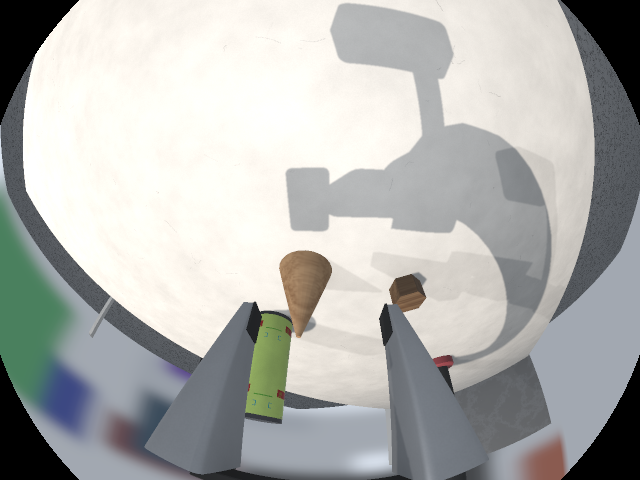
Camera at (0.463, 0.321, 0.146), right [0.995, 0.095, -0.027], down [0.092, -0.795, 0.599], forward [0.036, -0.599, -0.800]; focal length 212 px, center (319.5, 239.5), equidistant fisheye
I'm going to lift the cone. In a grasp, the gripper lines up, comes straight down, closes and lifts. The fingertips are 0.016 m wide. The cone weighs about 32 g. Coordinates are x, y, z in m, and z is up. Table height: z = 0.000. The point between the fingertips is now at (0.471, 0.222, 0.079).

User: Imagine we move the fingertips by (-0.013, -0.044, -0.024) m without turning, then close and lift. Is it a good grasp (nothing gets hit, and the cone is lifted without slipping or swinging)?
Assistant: Yes.
